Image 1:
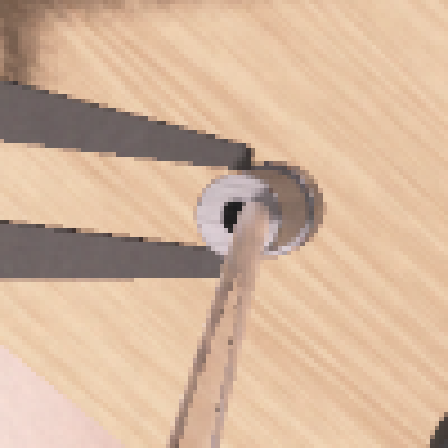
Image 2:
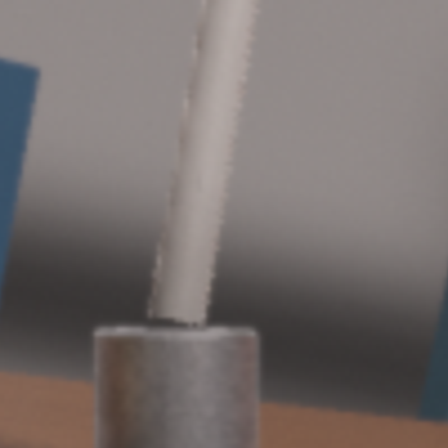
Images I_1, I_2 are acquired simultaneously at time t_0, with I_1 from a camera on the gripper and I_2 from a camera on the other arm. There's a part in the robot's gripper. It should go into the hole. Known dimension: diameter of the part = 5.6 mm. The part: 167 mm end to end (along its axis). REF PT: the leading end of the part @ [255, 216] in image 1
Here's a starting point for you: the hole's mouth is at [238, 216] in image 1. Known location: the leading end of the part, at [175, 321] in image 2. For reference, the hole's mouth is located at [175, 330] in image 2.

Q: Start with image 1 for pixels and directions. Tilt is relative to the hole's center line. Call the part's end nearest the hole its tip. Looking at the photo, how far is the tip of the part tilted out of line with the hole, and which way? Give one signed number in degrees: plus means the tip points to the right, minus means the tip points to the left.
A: -7°
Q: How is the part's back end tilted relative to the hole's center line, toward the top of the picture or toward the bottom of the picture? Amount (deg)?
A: Down, 9°
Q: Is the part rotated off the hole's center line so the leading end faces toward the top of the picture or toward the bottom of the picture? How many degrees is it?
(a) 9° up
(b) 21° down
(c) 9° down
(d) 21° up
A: a
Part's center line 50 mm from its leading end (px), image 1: [236, 283]
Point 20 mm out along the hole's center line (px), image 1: [216, 222]
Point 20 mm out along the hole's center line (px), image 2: [175, 127]
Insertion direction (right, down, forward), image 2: [-0.01, 1.00, 0.08]
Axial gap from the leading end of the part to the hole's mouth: 0.7 mm
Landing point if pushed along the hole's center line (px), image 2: [175, 328]
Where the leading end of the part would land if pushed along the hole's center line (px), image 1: [255, 215]
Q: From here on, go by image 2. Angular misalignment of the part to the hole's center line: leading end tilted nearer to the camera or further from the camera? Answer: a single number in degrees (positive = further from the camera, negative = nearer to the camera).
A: -6
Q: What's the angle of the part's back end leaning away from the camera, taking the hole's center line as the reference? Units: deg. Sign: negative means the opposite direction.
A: 6
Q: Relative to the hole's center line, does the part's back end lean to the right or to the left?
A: Right
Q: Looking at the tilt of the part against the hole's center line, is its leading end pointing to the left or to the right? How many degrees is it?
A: Left, 10°
